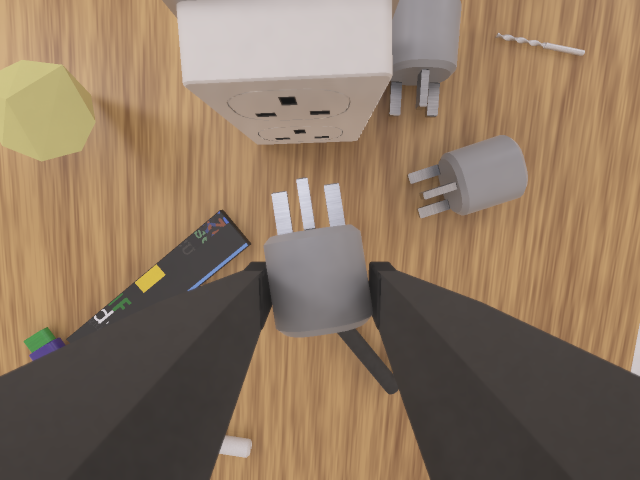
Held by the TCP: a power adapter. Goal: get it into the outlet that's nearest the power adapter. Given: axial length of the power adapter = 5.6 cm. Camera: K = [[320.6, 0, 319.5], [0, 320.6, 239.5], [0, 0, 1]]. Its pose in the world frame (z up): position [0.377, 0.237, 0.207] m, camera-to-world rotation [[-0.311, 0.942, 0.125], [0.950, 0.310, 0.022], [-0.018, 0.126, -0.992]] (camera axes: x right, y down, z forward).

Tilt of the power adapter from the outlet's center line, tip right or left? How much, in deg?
6° left
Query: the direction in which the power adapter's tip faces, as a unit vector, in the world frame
[-0.88, -0.45, -0.15]
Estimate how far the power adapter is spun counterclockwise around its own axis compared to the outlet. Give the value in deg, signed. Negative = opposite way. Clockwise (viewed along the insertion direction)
-1
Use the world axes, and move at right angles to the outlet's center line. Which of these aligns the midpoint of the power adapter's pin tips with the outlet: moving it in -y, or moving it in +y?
-y
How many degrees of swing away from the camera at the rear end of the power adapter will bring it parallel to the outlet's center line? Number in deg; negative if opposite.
+9
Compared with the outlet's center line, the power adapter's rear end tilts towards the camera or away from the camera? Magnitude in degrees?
9° towards
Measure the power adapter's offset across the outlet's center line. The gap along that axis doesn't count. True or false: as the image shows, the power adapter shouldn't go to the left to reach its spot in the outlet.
False
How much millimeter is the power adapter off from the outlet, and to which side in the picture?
4 mm to the right
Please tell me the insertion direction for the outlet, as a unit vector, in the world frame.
[-0.94, -0.34, 0.00]
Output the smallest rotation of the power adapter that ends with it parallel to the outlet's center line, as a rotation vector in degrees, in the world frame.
[-3, 8, -7]
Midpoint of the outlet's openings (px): [290, 107]
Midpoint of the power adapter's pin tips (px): [303, 183]
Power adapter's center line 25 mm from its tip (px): [313, 247]
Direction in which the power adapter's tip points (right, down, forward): [-0.15, -0.99, 0.03]
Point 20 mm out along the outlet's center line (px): [292, 161]
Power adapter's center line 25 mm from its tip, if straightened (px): [306, 247]
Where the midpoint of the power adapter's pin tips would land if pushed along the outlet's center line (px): [300, 107]
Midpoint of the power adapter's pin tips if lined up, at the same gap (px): [293, 184]
